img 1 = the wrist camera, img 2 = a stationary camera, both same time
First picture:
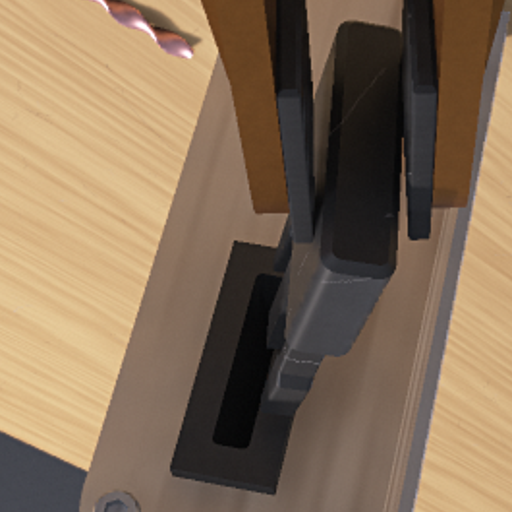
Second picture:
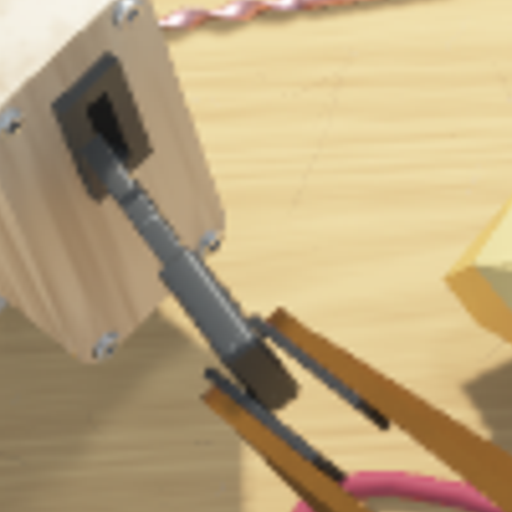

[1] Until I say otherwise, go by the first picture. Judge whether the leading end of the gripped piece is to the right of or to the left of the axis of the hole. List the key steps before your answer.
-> Leading end at (284, 333), hole at (252, 358)
Gap along the axis ≈ 3.2 mm
Pushed straight in, it lands at (285, 344)
Its miss has a component of 34.9 px to the right
Scale that way ≈ 7.51 px/mm
Offset = 34.9 / 7.51 = 4.6 mm
Final answer: Right

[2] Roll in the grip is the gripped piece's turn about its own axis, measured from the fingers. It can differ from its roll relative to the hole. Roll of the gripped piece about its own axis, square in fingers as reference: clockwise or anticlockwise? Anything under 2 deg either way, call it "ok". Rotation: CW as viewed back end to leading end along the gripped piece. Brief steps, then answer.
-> Across its leading end, its midline runs from (267, 331) to (300, 336)
Square in the fingers, that would run from (267, 332) to (300, 334)
So it's rolled about 5° clockwise
Final answer: Clockwise

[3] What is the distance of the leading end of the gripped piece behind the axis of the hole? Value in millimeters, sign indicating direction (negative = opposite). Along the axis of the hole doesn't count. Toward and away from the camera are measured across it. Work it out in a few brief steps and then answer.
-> The first picture: leading end at (284, 333), hole at (252, 358)
The second picture: leading end at (109, 167), hole at (109, 133)
Let g be the gap along the axis, d the offset away from the first picture's camera, and s the offset to the right in the first picture
s ≈ 4.6 mm
In the first picture it looks 2.4 mm out along the axis: 0.44 g + 0.9 d - 0.03 s = 2.4
In the second picture it looks 3.7 mm out along the axis: 0.9 g + 0.43 d + 0.06 s = 3.7
Solving: g = 3.2 mm, d = 1.3 mm
Final answer: 1.3

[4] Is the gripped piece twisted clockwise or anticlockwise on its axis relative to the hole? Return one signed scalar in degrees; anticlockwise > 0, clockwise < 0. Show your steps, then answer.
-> Across its leading end, its midline runs from (267, 331) to (300, 336)
Matched to the hole, that would run from (267, 329) to (300, 338)
So it's rolled about 9° anticlockwise
Final answer: 9

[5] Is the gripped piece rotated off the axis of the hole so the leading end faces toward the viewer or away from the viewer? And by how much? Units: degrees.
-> Away, 6 deg
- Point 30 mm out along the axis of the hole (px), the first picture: (229, 245)
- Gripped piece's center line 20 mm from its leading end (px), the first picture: (312, 268)
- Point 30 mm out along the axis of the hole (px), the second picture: (235, 234)
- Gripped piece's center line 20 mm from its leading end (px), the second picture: (171, 251)
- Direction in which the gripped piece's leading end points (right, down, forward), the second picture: [-0.60, -0.73, 0.34]
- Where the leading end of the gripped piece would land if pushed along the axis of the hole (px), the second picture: (96, 156)
